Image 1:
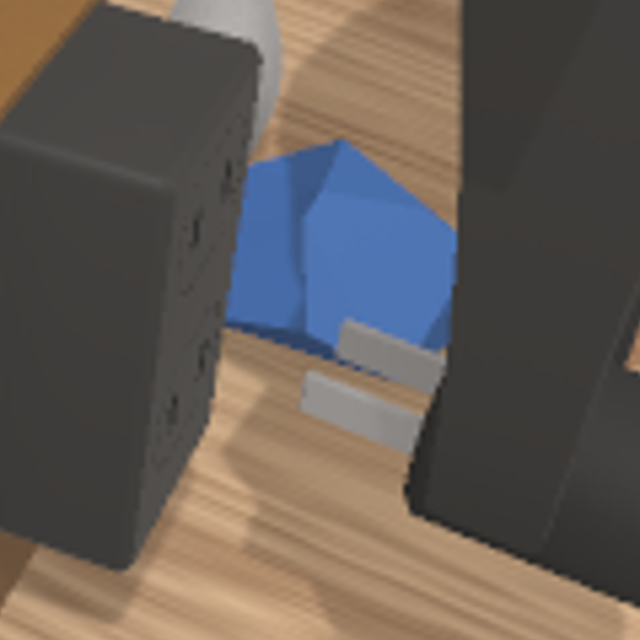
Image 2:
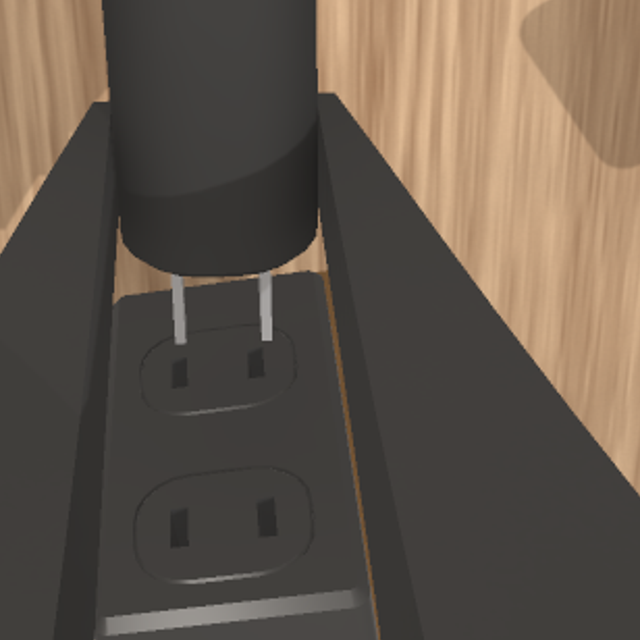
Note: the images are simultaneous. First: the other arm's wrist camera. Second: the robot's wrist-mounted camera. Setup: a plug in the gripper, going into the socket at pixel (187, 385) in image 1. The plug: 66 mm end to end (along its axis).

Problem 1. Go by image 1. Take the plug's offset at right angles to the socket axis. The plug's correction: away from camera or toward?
Away from the camera.
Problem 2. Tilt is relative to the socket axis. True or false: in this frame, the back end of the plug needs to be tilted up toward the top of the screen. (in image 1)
True
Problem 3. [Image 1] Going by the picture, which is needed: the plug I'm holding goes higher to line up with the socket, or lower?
lower
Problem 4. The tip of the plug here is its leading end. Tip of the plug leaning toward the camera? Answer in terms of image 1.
No
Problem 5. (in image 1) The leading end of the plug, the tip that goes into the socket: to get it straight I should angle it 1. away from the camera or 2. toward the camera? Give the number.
2
